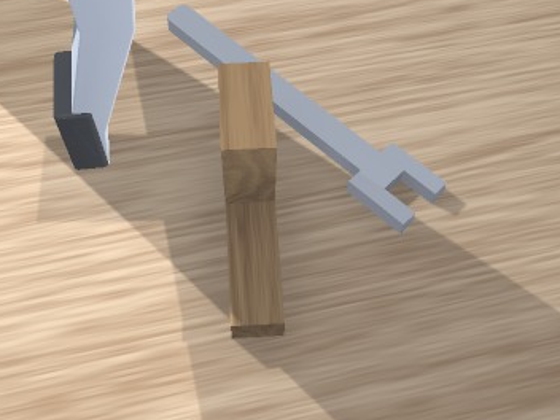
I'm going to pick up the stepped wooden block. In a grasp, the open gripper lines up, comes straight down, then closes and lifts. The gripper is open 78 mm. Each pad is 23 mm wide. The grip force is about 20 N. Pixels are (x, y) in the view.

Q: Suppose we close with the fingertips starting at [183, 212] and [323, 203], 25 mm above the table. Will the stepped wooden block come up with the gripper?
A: Yes.
